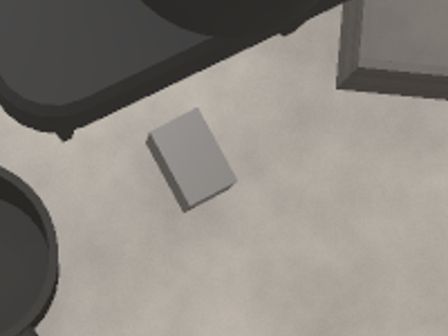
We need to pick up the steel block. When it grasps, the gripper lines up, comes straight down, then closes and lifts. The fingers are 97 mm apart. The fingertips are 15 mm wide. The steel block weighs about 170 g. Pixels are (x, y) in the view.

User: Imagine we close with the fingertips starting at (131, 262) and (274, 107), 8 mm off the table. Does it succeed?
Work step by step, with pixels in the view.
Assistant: Way in: clear.
The fingers overlap it by 17 mm from their tips.
Width at the pads: 28 mm
Once gripped, the pads press on it about 5° from head-on.
Weight: about 170 g
Center of mass: (190, 161), 12 mm horizontally from the middle of where it's gripped
The pads can hold that.
Answer: Yes
